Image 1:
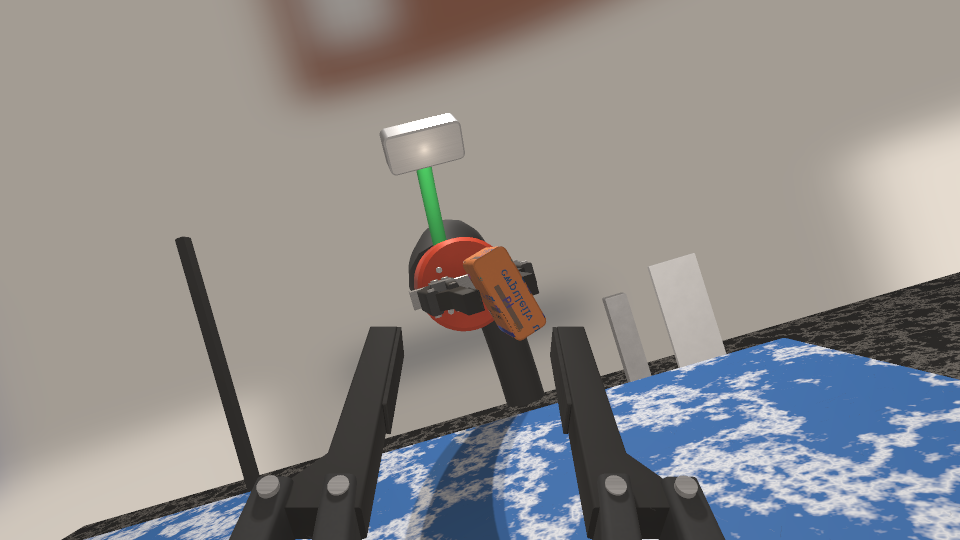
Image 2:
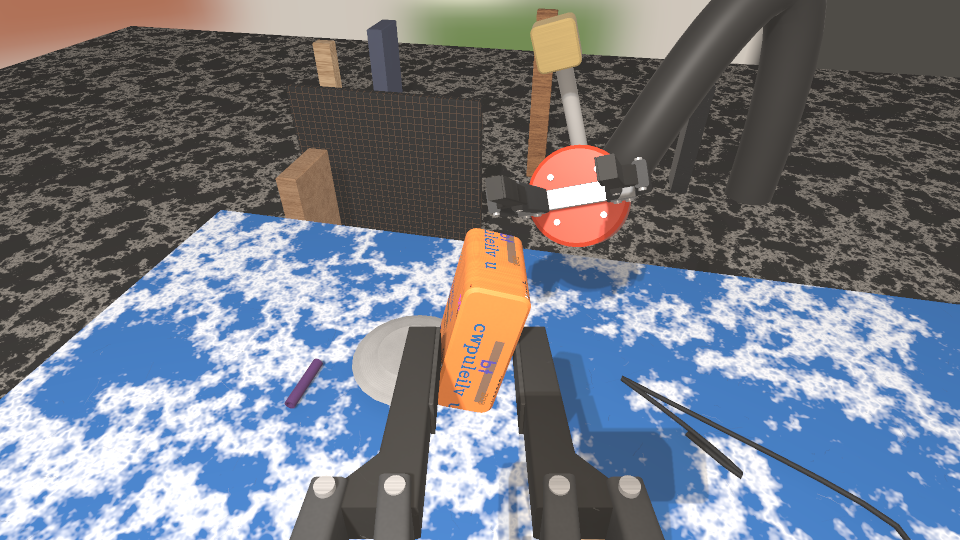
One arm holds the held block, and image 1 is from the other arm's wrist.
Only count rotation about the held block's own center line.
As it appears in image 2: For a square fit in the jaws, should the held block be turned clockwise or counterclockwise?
counterclockwise
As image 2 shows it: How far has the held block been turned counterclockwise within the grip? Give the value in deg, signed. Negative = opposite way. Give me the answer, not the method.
-15
